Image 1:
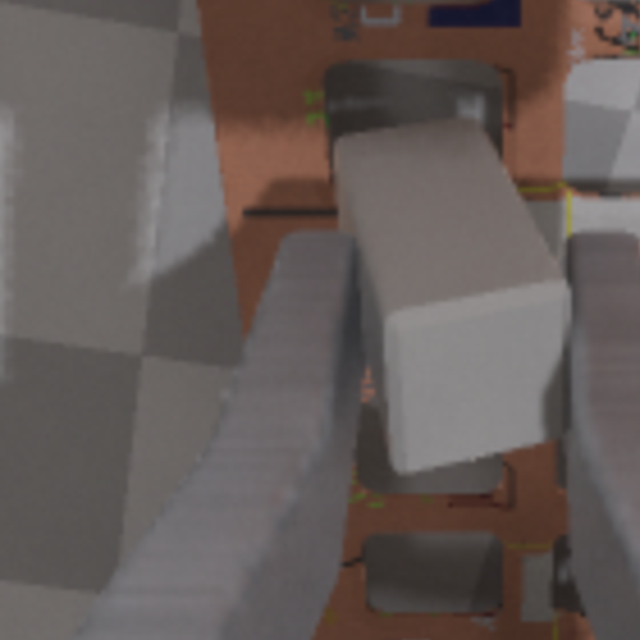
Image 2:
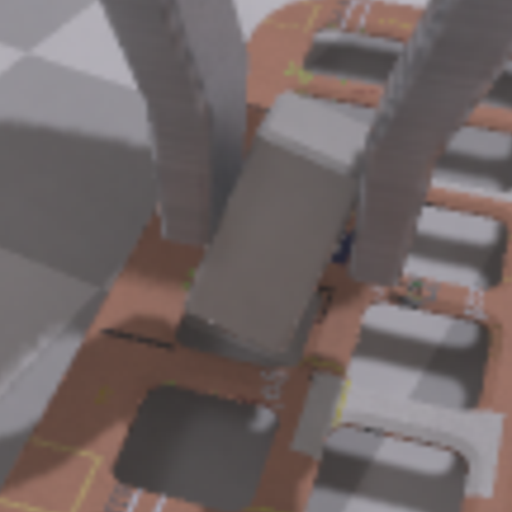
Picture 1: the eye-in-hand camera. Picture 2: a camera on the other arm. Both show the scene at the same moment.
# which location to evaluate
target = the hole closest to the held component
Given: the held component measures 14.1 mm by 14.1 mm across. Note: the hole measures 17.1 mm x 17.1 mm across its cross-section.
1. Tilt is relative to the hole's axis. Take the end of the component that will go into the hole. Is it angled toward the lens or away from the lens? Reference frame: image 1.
Away from the lens
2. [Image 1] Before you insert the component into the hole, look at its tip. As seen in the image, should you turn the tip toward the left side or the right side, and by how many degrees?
The right side, 14.1 degrees
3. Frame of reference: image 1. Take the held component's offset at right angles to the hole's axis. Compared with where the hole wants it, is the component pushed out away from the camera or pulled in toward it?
Pushed out
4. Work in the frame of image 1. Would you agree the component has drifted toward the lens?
No
